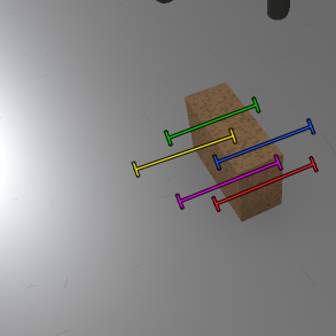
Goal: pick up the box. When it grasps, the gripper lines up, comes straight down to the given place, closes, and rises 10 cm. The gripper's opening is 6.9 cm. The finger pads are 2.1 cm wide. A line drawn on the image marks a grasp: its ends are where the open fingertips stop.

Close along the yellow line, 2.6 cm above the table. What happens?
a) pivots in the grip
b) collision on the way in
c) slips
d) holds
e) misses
b
